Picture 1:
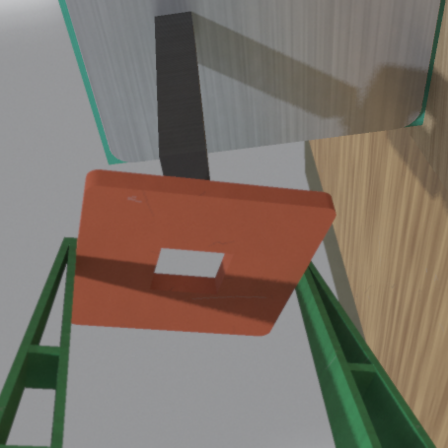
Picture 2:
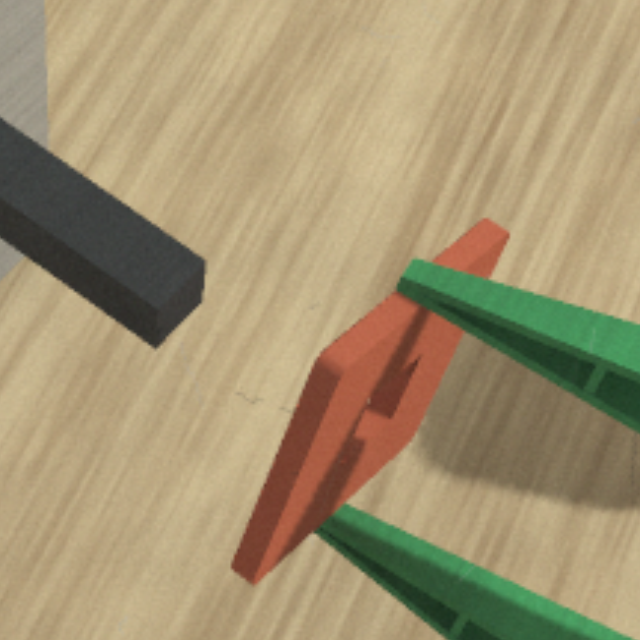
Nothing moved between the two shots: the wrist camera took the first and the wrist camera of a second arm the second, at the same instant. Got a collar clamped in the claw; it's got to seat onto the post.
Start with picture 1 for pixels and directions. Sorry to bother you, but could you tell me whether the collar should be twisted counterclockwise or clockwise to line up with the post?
Counterclockwise

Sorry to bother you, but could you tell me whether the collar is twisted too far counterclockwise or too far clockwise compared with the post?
Clockwise

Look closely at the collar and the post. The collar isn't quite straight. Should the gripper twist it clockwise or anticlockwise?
anticlockwise

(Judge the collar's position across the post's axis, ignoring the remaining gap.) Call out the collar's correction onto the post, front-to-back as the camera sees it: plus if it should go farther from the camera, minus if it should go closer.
+5 mm
